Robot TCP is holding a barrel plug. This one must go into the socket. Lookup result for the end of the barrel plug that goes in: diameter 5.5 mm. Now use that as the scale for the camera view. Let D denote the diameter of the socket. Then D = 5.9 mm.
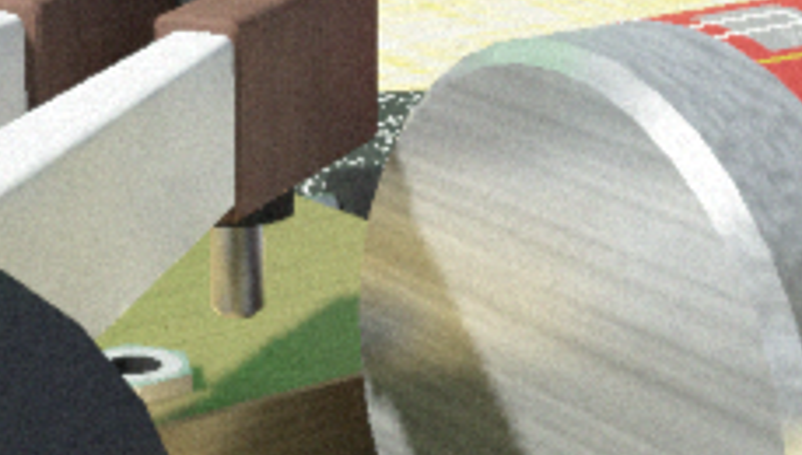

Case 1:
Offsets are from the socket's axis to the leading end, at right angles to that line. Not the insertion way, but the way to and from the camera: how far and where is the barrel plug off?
7 mm too far from the camera

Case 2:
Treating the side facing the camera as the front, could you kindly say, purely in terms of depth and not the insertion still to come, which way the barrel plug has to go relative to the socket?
Toward the front

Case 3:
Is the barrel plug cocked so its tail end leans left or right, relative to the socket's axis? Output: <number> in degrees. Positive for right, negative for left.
0.0

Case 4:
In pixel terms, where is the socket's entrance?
x=133, y=364

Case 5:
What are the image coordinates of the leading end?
x=237, y=313

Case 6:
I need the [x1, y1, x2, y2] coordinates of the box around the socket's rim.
[104, 355, 162, 375]

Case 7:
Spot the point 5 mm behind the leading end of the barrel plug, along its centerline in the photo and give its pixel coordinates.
x=236, y=266

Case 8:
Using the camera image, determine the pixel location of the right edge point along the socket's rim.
x=162, y=364

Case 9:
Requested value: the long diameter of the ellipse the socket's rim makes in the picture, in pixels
59

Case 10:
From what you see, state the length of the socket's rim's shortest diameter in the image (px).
20

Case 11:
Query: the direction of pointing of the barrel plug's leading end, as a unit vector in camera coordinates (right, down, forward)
[0.02, 0.97, 0.23]

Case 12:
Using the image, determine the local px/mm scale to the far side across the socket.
3.4

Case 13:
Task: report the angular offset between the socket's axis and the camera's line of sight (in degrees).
70.3

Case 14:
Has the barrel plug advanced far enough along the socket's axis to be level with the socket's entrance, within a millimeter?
no

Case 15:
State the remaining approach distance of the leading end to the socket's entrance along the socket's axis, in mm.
3 mm

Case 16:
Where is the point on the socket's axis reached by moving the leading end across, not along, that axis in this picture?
x=133, y=337

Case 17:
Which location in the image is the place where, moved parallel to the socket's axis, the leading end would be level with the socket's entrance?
x=237, y=339
